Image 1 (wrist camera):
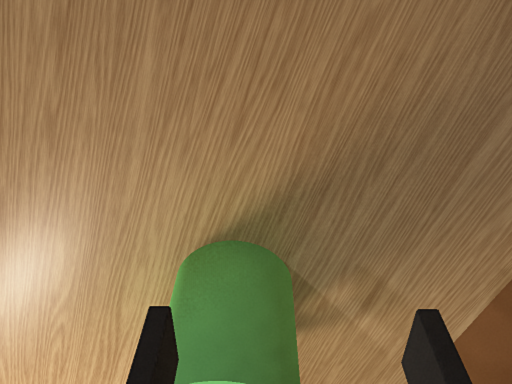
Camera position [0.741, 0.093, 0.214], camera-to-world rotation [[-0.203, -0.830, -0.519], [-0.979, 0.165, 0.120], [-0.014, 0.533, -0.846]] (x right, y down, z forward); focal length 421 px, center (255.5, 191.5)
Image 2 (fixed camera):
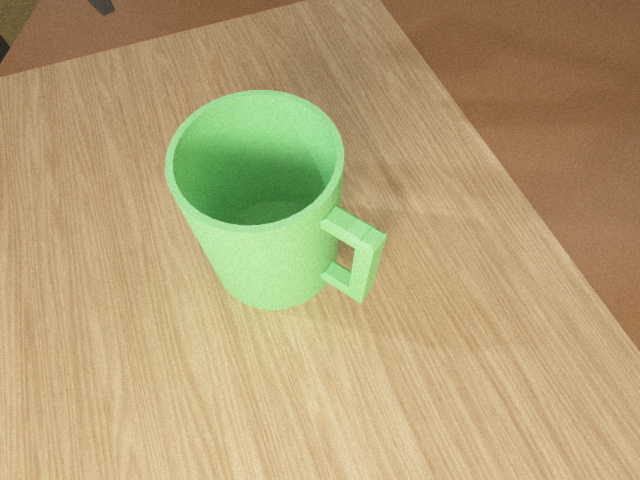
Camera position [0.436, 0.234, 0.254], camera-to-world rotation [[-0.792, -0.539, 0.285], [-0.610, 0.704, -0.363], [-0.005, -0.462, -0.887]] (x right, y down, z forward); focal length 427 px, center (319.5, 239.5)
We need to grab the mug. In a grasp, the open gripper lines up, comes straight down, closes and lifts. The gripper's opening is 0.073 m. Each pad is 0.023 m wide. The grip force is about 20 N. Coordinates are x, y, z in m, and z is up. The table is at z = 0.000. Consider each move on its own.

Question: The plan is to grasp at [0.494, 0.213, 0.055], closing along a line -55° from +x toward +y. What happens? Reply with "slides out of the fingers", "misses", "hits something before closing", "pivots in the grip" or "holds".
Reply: hits something before closing

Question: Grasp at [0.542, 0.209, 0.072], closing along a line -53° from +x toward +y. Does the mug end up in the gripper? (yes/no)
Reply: no
